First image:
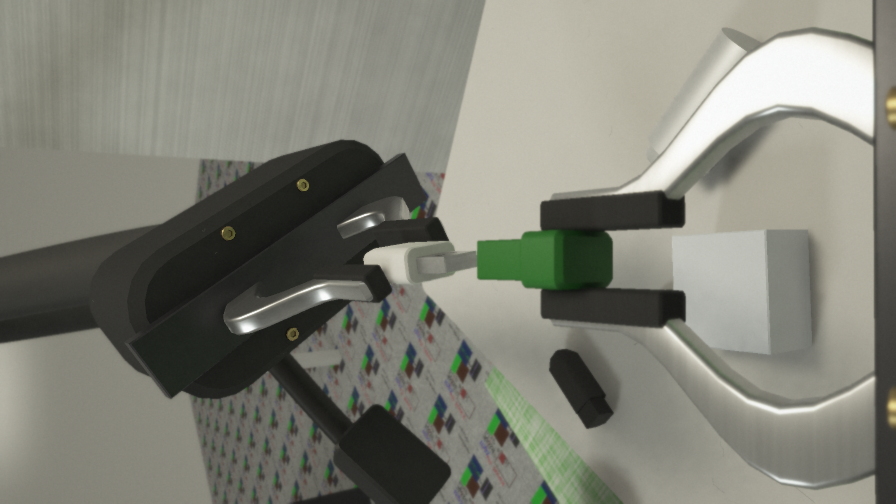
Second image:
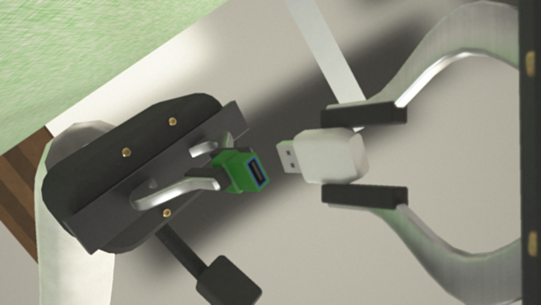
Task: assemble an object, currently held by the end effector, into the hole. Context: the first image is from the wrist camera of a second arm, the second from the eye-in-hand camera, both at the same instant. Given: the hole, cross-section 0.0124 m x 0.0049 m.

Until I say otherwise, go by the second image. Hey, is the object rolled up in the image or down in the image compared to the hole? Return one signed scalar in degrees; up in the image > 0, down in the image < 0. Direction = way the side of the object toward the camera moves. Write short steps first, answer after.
Across its tip, its midline runs from [279, 142] to [288, 170]
Matched to the hole, that would run from [277, 144] to [289, 169]
So it's rolled about 9° up in the image
So: 9

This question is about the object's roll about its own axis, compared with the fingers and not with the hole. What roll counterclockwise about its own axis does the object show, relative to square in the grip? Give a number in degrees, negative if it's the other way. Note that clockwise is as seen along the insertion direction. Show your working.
Across its tip, its midline runs from [279, 142] to [288, 170]
Square in the fingers, that would run from [283, 141] to [284, 171]
So it's rolled about 25° counterclockwise
So: 25

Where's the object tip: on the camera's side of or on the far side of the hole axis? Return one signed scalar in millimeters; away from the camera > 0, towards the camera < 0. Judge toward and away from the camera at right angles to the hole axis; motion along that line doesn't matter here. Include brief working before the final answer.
The second image: tip at [283, 156], hole at [256, 172]
The first image: tip at [461, 262], hole at [502, 260]
Let g be the gap along the axis, d the offset away from the second image's camera, and s the offset downward in the second image
s ≈ -6.7 mm
In the second image it looks 10.5 mm out along the axis: 0.65 g + 0.76 d + 0.02 s = 10.5
In the first image it looks 0.5 mm across the axis (down is positive): -0.82 d + 0.58 s = 0.5
Solving: g = 22.6 mm, d = -5.3 mm
So: -5.3

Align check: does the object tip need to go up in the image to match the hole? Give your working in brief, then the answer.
Tip at [283, 156], hole at [256, 172]
Gap along the axis ≈ 22.7 mm
Pushed straight in, it lands at [247, 157]
Its miss has a component of 15.0 px up in the image
Scale that way ≈ 2.24 px/mm
Offset = 15.0 / 2.24 = 6.7 mm
So: no
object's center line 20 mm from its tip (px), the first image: [414, 262]
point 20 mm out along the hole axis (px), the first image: [444, 260]
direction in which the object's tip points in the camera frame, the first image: [0.67, -0.01, -0.75]
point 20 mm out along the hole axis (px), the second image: [288, 173]
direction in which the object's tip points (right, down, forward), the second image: [-0.68, 0.01, 0.74]
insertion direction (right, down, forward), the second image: [-0.68, 0.01, 0.74]
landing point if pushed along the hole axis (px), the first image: [526, 261]

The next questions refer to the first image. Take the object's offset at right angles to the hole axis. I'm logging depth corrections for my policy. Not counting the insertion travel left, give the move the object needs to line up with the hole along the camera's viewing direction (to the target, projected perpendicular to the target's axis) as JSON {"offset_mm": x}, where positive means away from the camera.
{"offset_mm": -8.5}
